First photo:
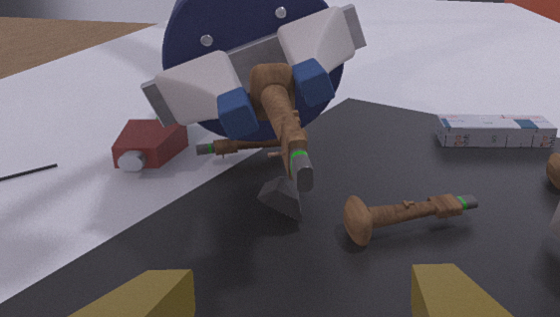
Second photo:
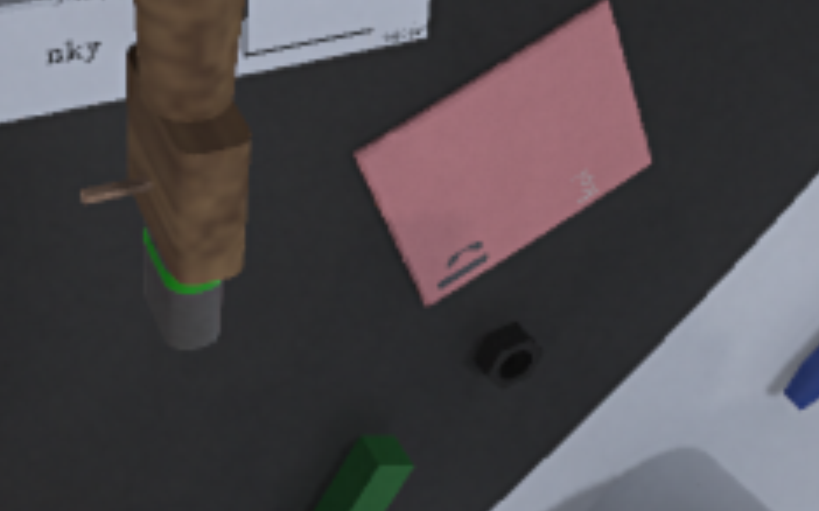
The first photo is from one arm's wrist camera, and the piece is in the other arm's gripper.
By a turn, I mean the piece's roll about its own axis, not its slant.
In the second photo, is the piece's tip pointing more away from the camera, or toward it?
away
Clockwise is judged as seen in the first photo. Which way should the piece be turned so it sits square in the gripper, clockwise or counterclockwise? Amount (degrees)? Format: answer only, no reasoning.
counterclockwise, 20°
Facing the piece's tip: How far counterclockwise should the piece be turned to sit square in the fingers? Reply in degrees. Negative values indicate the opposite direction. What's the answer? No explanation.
20
